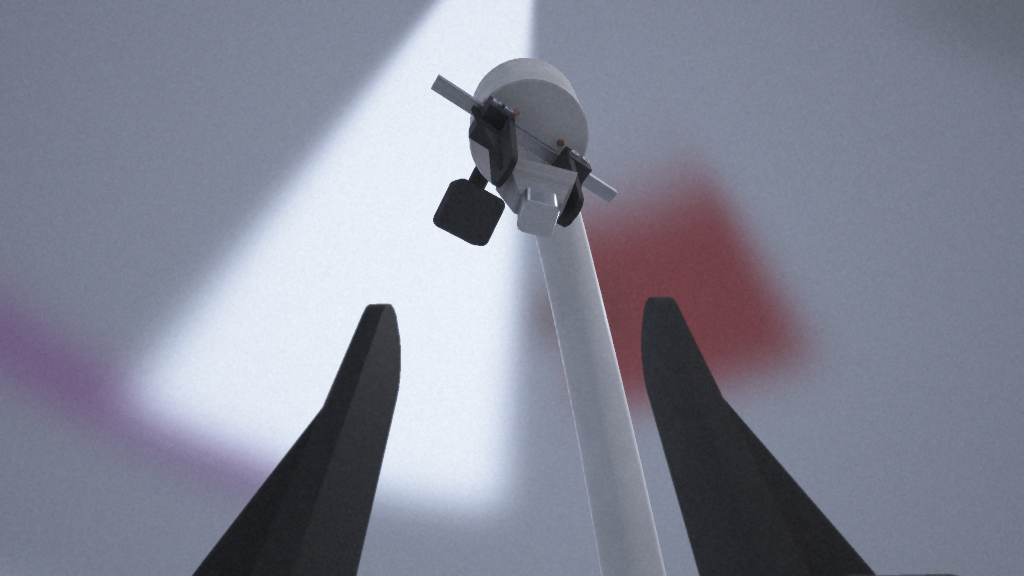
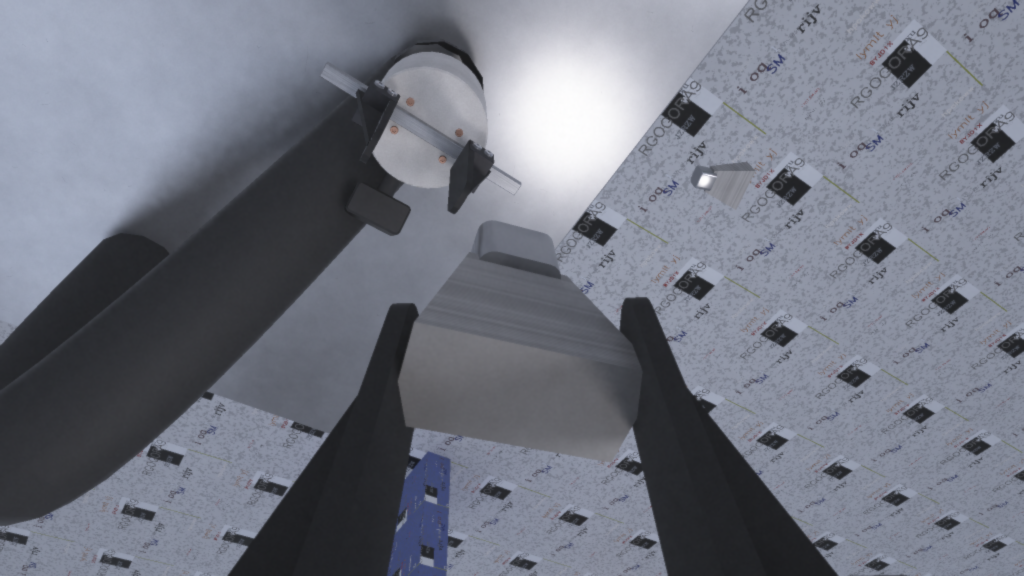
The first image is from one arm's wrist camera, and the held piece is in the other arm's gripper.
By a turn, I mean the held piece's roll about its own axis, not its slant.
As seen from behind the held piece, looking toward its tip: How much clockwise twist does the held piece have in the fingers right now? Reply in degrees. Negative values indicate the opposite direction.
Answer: 19
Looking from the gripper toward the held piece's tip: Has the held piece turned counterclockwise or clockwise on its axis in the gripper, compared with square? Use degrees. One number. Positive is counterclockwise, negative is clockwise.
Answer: -19
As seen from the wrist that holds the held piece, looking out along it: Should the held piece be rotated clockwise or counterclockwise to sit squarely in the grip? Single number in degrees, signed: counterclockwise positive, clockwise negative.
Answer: 19
